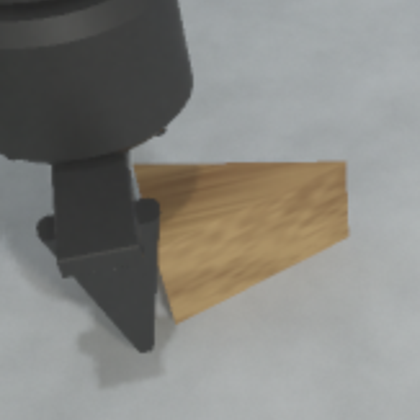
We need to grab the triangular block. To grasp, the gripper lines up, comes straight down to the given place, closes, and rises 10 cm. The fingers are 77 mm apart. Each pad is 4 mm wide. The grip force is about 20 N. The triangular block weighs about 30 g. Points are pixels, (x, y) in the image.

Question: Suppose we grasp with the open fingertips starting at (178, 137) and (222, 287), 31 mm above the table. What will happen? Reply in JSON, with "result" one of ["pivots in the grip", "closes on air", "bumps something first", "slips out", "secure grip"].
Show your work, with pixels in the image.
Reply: Way in: clear.
The fingers overlap it by 3 mm from their tips.
Width at the pads: 33 mm
Once gripped, the pads press on it about 20° from head-on.
Weight: about 30 g
Center of mass: (220, 229), 6 mm horizontally from the middle of where it's gripped
The pads can hold that.
Answer: {"result": "secure grip"}
